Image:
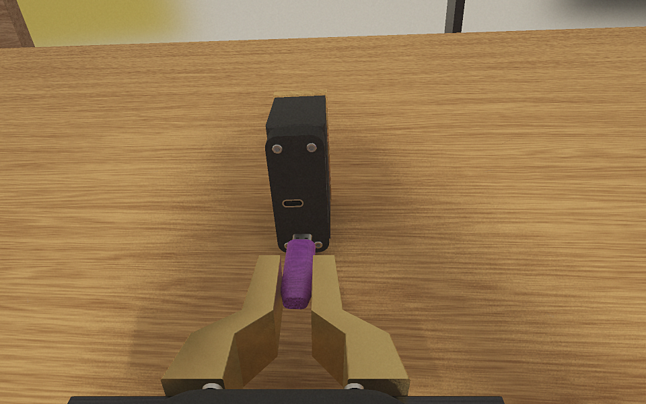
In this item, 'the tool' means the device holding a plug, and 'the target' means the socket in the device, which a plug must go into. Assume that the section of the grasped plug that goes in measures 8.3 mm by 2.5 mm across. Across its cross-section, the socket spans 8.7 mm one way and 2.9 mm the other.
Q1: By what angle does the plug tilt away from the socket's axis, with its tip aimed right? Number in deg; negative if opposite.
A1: 0.8

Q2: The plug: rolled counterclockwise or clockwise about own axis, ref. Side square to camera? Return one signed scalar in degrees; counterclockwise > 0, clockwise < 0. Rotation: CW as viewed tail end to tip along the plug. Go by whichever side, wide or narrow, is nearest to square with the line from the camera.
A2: 6.4

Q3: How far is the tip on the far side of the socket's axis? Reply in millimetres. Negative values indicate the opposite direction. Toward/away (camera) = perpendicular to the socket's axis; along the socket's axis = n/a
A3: 2

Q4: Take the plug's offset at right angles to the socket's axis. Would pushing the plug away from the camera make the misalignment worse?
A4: Yes

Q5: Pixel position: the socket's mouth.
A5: (292, 203)

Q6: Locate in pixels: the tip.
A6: (302, 235)

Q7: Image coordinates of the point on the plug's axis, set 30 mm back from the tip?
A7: (297, 284)

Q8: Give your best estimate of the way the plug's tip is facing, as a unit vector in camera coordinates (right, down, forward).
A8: [0.02, -0.54, 0.84]

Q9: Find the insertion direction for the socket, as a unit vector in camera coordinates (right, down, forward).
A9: [0.01, -0.53, 0.84]

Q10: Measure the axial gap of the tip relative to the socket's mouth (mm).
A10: 21 mm

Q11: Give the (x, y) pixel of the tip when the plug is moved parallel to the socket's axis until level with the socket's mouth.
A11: (304, 208)

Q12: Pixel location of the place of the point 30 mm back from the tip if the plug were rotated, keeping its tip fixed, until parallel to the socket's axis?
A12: (298, 284)
